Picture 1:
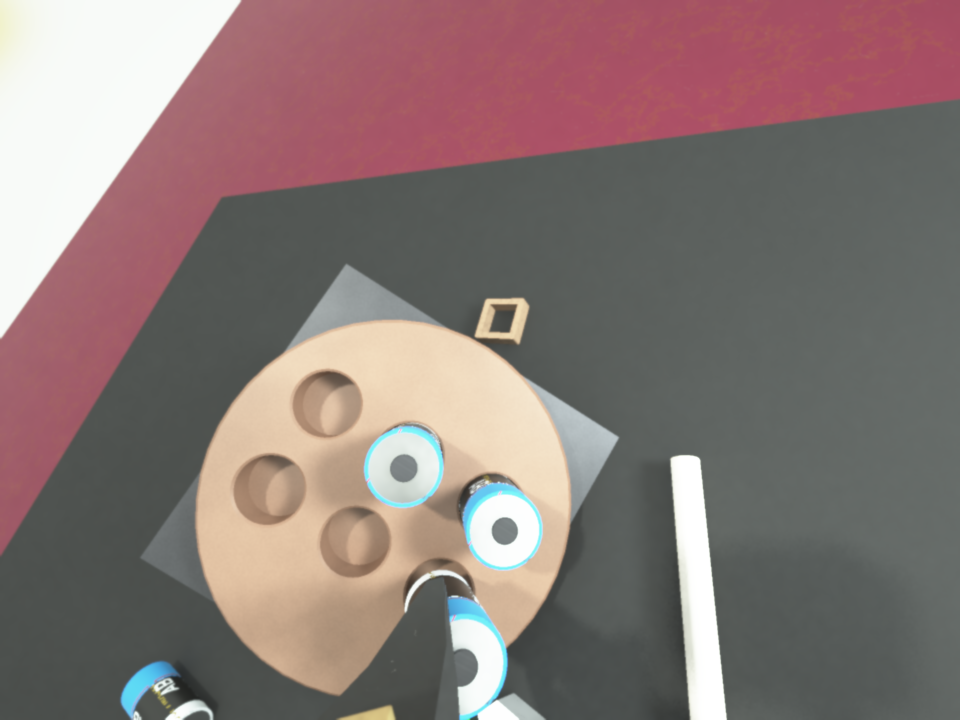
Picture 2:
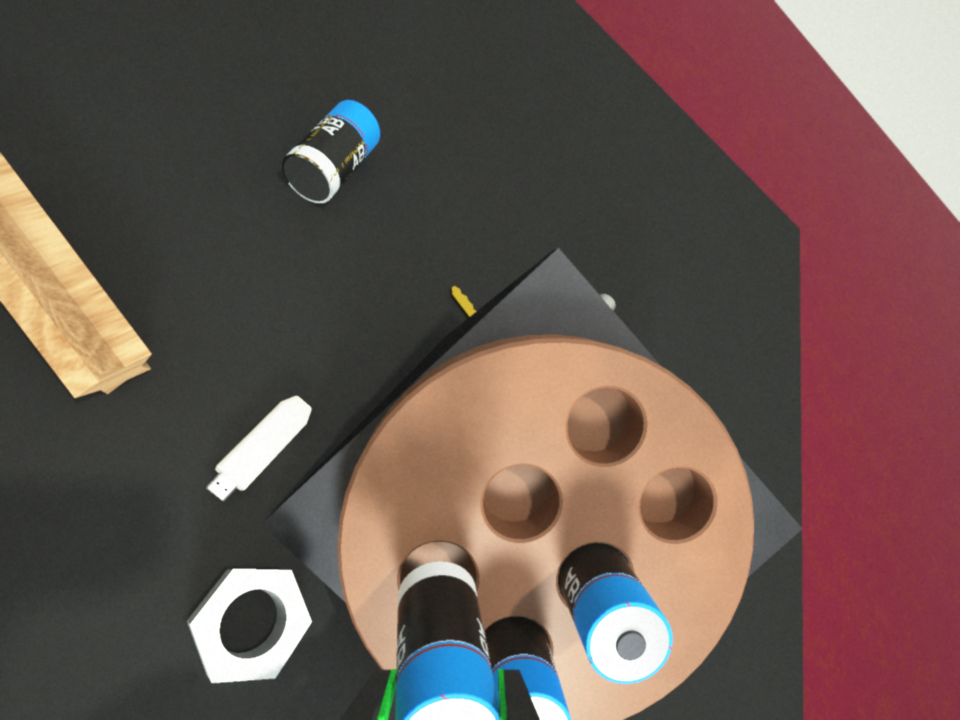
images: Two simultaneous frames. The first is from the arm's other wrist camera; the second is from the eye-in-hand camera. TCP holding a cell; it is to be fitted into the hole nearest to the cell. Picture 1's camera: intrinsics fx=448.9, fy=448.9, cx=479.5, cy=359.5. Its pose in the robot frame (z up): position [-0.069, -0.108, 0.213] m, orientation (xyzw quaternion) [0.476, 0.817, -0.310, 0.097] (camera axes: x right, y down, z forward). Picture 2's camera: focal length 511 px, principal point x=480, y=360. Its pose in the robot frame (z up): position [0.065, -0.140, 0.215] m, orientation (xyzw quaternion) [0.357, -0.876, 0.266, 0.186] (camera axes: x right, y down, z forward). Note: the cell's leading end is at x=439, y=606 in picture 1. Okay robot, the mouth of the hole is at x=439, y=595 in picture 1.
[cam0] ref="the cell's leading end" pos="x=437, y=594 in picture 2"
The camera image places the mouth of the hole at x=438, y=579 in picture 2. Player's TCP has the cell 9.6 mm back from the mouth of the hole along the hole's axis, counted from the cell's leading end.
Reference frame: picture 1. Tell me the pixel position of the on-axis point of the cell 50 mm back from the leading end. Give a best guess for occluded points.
x=461, y=666

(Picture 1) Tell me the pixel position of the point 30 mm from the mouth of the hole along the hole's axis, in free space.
x=440, y=632

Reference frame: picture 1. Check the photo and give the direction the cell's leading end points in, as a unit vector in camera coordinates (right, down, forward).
[-0.21, 0.20, 0.96]

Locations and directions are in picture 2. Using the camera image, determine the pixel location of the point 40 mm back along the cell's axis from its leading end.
x=446, y=701

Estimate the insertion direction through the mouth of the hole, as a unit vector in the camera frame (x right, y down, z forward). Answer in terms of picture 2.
[-0.07, -0.12, 0.99]

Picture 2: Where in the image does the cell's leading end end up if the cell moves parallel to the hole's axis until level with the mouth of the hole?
x=437, y=579

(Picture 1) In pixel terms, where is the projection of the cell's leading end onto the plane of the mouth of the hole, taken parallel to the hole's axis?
x=439, y=596

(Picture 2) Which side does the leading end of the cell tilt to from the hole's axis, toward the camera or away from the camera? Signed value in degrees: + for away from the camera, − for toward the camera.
-7

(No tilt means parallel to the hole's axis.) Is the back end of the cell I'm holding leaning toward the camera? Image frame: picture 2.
No.

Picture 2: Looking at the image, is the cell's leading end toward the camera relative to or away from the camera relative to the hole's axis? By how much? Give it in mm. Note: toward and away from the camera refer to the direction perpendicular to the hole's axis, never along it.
Toward, 0.2 mm

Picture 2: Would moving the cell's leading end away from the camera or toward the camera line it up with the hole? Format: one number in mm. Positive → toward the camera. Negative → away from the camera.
-0.2

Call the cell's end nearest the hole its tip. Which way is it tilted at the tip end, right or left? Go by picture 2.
left

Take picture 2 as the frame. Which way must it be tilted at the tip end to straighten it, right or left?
right

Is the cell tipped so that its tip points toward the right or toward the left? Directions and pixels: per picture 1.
Its tip points toward the left.

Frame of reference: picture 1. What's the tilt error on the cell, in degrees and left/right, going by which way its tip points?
6° left
